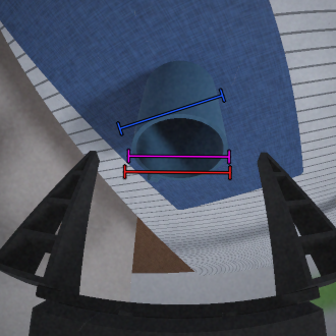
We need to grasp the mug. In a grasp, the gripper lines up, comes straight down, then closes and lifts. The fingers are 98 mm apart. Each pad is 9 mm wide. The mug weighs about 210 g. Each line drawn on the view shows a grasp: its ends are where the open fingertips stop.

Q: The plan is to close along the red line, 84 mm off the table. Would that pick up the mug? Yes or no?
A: No
